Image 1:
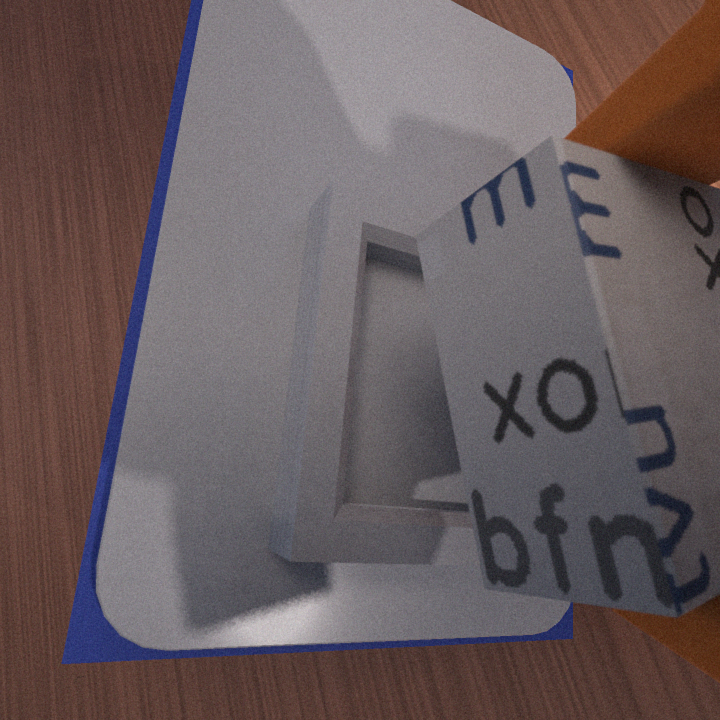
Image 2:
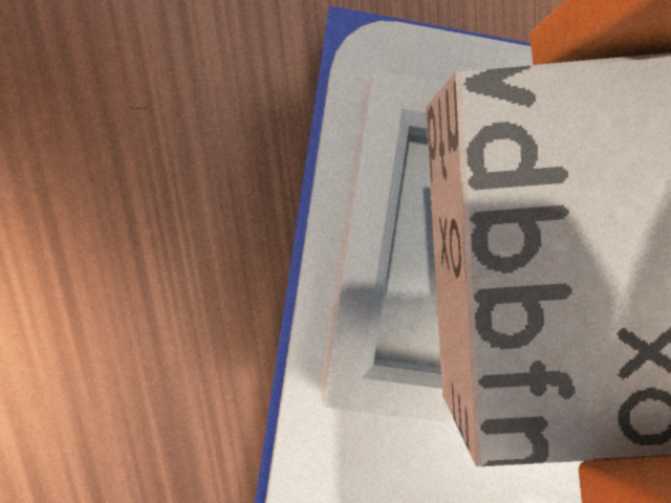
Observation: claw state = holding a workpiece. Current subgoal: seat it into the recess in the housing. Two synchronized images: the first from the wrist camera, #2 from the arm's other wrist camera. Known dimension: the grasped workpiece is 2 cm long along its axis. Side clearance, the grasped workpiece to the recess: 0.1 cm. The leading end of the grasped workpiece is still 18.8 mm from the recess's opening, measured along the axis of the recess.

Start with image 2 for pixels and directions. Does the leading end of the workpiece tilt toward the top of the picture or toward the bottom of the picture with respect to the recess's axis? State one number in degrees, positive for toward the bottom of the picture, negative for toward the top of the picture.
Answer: -6

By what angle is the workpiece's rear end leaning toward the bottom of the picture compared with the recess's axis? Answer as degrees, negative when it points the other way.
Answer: 6

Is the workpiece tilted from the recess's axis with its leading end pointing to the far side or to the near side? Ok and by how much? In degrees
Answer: far side, 7 degrees

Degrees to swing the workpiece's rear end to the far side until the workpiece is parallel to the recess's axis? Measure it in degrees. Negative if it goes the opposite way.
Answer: 7

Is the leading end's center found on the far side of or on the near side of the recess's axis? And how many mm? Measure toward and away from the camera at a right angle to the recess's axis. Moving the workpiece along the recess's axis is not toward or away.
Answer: far side, 1 mm

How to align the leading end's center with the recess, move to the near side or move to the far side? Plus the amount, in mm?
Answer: near side, 1 mm

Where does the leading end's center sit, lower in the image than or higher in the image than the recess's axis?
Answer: higher

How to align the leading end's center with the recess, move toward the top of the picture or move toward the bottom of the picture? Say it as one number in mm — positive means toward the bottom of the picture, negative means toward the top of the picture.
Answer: 3

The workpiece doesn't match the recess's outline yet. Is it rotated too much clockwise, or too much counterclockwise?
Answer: It's rotated too much counterclockwise.

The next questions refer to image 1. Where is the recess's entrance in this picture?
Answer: [474, 384]

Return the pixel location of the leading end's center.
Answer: [558, 390]

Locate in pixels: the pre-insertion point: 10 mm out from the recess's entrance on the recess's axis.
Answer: [516, 376]

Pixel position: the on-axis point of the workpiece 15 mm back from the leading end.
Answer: [675, 361]

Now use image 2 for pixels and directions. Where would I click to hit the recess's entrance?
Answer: [512, 263]

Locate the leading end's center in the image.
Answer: [581, 244]

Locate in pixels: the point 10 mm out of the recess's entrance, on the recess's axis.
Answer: [540, 265]

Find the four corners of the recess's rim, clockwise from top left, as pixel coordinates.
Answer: [411, 122], [644, 162], [609, 398], [375, 367]

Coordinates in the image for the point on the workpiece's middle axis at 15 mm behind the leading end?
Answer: [643, 257]

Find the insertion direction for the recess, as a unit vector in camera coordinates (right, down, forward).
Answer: [-0.08, -0.01, 1.00]

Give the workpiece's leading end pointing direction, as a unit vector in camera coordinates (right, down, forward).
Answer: [0.04, -0.11, 0.99]

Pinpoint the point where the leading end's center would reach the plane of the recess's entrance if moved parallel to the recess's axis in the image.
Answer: [519, 244]

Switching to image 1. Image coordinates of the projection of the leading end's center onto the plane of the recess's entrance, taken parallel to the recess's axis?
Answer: [469, 403]

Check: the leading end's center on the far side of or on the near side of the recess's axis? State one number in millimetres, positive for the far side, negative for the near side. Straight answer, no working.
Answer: -2

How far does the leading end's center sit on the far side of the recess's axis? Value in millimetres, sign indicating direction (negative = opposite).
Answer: -2
